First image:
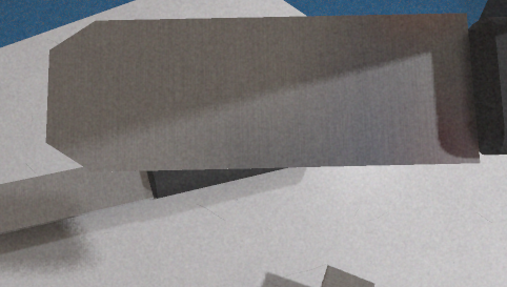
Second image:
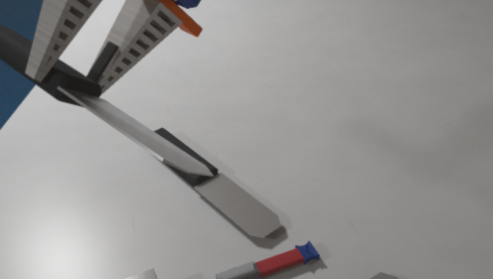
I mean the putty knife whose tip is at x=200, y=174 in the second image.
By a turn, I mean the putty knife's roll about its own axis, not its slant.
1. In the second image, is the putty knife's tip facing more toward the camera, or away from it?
Toward

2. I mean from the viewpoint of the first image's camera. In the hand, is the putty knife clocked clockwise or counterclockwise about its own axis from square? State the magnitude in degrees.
8° clockwise
